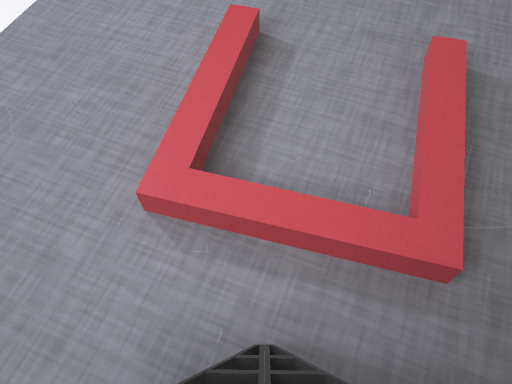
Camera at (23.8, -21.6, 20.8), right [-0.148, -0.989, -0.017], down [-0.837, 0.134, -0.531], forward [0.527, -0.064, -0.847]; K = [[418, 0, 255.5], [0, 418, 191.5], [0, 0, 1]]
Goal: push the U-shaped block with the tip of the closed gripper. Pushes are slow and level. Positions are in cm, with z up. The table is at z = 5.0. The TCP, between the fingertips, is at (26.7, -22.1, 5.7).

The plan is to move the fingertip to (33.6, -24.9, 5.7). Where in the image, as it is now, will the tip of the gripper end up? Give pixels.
(304, 175)

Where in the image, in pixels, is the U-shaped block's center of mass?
(312, 142)

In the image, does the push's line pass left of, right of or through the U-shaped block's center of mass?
Through it

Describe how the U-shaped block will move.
It slides along with almost no turn.

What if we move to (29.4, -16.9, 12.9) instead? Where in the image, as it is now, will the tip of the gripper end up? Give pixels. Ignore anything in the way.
(17, 194)

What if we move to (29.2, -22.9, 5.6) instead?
(274, 280)

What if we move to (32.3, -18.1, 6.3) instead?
(141, 217)

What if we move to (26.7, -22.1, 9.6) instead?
(264, 321)
